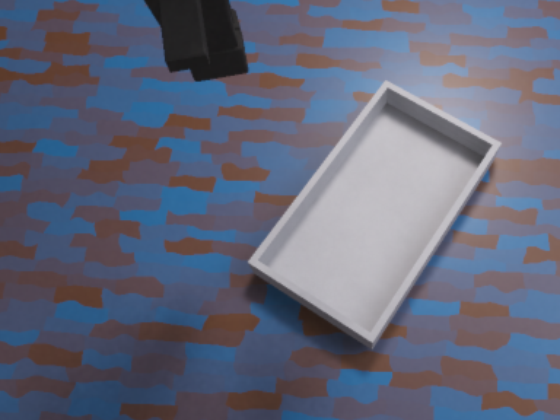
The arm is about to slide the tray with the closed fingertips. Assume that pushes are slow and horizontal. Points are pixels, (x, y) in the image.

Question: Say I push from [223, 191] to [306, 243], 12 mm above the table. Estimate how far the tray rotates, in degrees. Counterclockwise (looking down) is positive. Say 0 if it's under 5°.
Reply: 18
